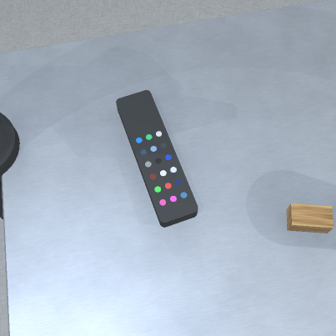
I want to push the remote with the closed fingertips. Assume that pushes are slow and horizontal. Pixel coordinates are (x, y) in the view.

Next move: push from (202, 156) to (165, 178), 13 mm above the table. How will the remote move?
It slides, and turns clockwise by about 20° (seen from above).

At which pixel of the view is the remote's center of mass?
(155, 155)
